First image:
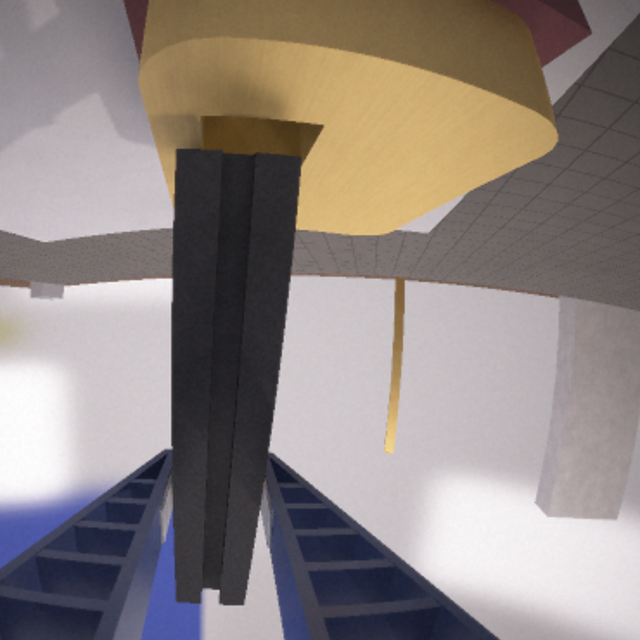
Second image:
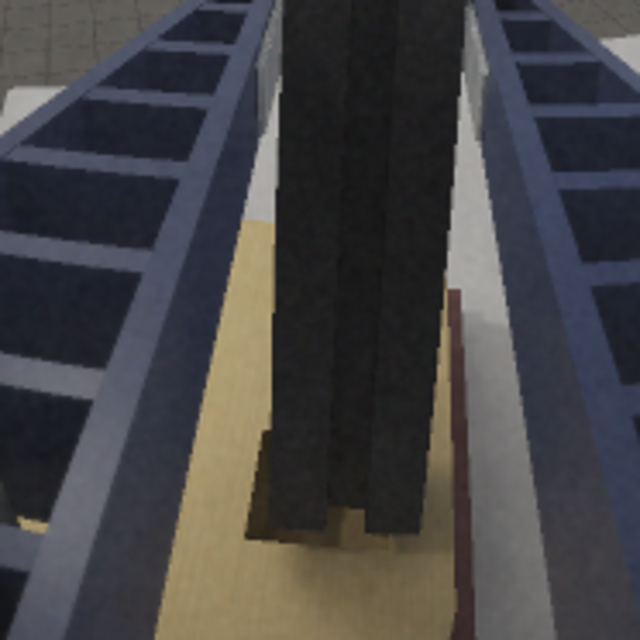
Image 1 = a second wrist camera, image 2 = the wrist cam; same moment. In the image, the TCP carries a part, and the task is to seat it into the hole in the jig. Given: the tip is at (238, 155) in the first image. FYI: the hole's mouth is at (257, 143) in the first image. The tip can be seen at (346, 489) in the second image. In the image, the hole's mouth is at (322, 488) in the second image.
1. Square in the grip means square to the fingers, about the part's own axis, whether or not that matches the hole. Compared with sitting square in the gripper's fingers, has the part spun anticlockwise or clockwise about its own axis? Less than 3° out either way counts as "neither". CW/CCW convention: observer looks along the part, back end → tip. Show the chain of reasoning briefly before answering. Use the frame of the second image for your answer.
Across its tip, its midline runs from (277, 484) to (416, 492)
Square in the fingers, that would run from (277, 484) to (416, 492)
So it's rolled about 0°
Final answer: neither

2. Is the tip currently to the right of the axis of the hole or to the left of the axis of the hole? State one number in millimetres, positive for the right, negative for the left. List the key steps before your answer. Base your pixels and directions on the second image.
Tip at (346, 489), hole at (322, 488)
Gap along the axis ≈ 3.9 mm
Pushed straight in, it lands at (346, 502)
Its miss has a component of 23.7 px to the right
Scale that way ≈ 6.81 px/mm
Offset = 23.7 / 6.81 = 3.5 mm
Final answer: 3.5

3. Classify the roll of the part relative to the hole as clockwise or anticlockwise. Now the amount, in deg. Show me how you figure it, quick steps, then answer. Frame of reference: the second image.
Across its tip, its midline runs from (277, 484) to (416, 492)
Matched to the hole, that would run from (277, 483) to (416, 493)
So it's rolled about 2° anticlockwise
Final answer: Anticlockwise, 2°

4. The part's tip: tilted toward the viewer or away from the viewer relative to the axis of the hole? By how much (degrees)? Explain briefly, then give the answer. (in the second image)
If it were straight, the part would be seen about 30° from end-on
It's seen about 51° from end-on
Its back end leans 51 - 30 = 21° away from the viewer, so its tip points toward the viewer
Final answer: Toward, 21°

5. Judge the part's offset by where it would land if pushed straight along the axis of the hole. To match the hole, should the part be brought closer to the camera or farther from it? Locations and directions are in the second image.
Farther

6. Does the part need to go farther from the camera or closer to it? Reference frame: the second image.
Farther from the camera, by 2.5 mm.
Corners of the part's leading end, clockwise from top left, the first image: (176, 148), (302, 157), (285, 163), (187, 157)
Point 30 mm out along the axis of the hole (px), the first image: (254, 295)
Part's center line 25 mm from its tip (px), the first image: (229, 284)
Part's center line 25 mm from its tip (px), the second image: (354, 350)
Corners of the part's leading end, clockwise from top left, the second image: (283, 446), (413, 453), (420, 535), (270, 527)
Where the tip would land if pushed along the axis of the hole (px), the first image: (238, 137)

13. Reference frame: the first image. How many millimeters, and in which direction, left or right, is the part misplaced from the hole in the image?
3.5 mm, left
